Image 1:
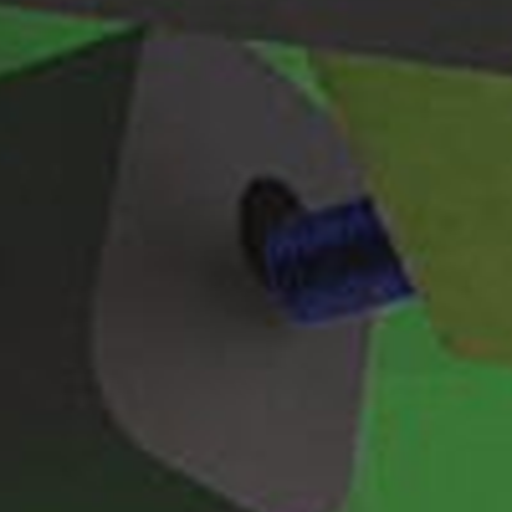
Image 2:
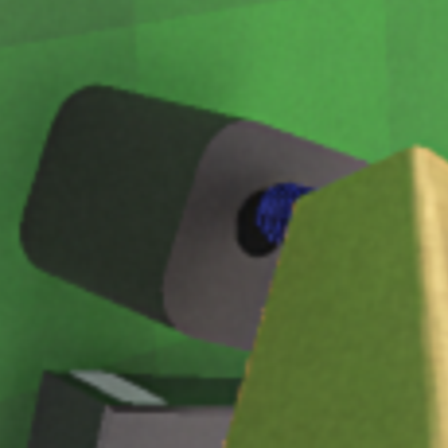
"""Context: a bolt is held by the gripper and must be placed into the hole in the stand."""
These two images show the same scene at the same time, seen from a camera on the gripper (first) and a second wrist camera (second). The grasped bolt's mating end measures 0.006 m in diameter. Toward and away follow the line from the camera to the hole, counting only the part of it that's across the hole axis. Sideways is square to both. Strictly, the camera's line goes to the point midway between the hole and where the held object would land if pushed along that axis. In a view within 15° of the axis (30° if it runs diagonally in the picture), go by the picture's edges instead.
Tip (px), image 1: (295, 272)
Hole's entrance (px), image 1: (277, 236)
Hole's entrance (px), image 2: (262, 223)
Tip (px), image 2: (280, 211)
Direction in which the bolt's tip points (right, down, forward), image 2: [-0.60, -0.09, 0.79]
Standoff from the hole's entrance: 0 mm
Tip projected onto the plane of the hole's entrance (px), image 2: (278, 211)
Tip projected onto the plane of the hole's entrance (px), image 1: (292, 273)

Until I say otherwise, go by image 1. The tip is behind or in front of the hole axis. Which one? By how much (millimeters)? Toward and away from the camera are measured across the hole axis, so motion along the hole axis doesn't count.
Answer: 0 mm

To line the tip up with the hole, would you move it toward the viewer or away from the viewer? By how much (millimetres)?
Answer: 0 mm

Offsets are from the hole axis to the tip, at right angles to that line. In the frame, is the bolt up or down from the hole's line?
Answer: It's down from the line in the frame.

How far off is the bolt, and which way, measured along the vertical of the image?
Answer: 2 mm toward the bottom
